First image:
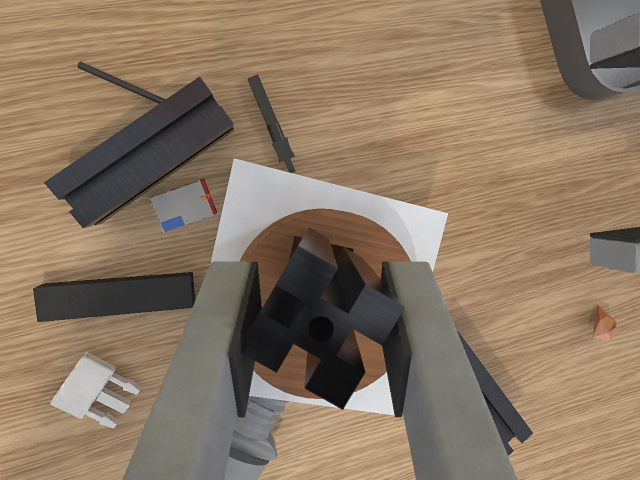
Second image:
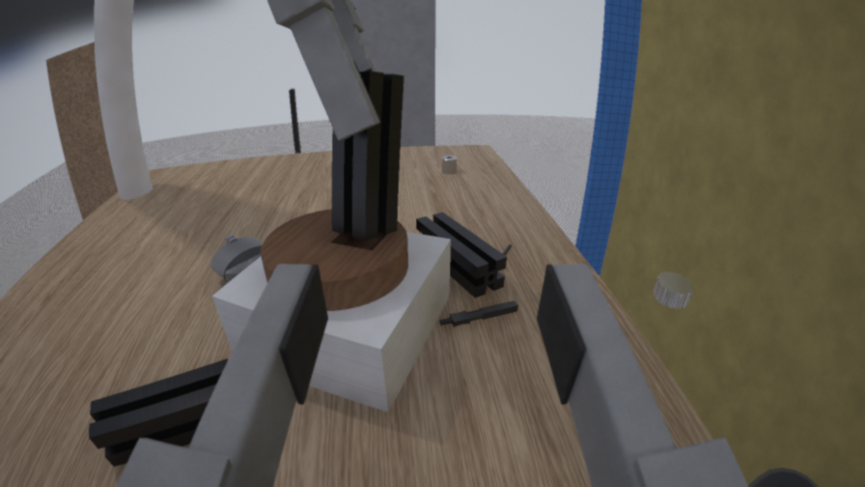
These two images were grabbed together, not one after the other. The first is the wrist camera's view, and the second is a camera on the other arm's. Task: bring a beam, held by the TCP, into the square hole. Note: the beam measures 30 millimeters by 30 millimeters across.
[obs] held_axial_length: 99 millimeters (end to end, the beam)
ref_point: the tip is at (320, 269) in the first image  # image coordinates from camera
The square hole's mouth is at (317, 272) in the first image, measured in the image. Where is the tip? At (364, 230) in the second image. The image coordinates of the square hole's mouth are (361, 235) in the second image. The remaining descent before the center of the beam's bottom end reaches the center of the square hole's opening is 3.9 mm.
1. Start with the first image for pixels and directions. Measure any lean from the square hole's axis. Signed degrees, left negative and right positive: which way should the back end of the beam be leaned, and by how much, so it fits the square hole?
+11°
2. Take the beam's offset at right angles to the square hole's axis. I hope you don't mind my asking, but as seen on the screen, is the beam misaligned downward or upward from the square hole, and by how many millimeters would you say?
Upward, 2.3 mm
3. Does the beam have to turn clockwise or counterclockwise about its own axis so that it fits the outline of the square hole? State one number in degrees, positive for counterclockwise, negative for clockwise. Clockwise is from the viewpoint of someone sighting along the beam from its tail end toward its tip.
17
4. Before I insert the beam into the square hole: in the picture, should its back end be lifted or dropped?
Dropped
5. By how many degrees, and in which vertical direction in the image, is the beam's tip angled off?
2° down
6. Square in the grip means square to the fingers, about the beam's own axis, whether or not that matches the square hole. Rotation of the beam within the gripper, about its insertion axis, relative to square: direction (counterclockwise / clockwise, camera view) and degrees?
clockwise, 30°
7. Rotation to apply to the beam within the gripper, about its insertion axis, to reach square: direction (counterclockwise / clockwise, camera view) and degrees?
counterclockwise, 30°
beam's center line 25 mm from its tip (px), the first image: (320, 277)
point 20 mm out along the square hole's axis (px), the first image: (325, 280)
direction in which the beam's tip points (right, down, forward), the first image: [0.00, -0.08, 1.00]
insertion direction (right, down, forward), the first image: [-0.19, -0.11, 0.97]
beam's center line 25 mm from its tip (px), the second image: (365, 192)
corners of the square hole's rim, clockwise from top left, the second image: (330, 242), (352, 222), (392, 228), (372, 250)
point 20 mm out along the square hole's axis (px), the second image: (359, 207)
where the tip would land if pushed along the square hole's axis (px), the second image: (364, 236)
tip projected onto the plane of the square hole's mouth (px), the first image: (318, 267)
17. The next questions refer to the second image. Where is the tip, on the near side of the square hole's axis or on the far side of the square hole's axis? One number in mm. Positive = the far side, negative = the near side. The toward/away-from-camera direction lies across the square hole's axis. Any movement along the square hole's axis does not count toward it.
-1.4
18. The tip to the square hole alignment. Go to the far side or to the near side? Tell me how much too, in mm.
1.4 mm to the far side
